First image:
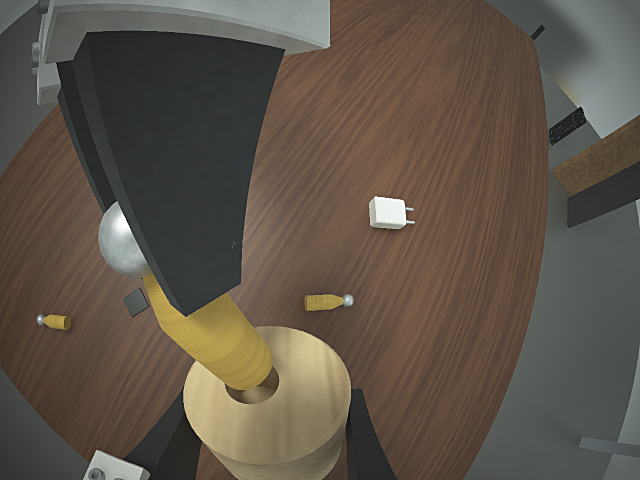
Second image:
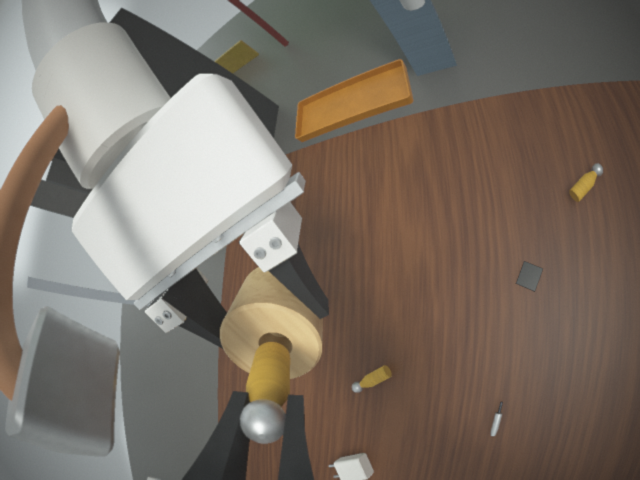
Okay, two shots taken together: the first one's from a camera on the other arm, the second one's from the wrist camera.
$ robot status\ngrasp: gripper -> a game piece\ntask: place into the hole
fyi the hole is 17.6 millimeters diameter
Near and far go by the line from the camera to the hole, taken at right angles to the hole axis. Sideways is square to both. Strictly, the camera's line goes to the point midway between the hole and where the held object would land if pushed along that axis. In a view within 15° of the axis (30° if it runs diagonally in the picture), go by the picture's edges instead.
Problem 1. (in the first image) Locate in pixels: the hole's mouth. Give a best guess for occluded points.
(251, 380)
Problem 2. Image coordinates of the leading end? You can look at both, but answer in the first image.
(246, 364)
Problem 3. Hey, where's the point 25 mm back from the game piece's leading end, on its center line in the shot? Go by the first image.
(199, 315)
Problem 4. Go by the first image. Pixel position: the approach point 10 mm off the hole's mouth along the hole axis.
(246, 362)
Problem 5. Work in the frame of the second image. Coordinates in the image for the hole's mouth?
(275, 345)
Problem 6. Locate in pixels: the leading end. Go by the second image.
(272, 357)
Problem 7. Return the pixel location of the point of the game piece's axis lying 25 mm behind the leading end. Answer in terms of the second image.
(268, 384)
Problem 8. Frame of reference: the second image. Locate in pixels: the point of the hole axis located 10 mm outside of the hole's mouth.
(272, 358)
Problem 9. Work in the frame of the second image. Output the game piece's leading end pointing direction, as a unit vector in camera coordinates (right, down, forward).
[-0.09, -0.05, 0.99]
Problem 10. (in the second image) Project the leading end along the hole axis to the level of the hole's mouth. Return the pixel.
(275, 345)
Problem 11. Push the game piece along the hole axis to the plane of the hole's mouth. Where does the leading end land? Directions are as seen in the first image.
(251, 380)
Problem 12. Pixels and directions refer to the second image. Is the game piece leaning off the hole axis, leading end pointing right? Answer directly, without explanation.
no
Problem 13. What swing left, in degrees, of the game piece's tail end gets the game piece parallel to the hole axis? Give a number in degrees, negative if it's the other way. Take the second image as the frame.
+2
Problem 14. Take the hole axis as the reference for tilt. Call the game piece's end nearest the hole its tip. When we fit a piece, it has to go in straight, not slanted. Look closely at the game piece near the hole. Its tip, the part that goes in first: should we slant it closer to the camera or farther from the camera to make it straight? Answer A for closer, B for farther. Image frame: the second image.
A
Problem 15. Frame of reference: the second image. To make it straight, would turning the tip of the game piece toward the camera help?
Yes
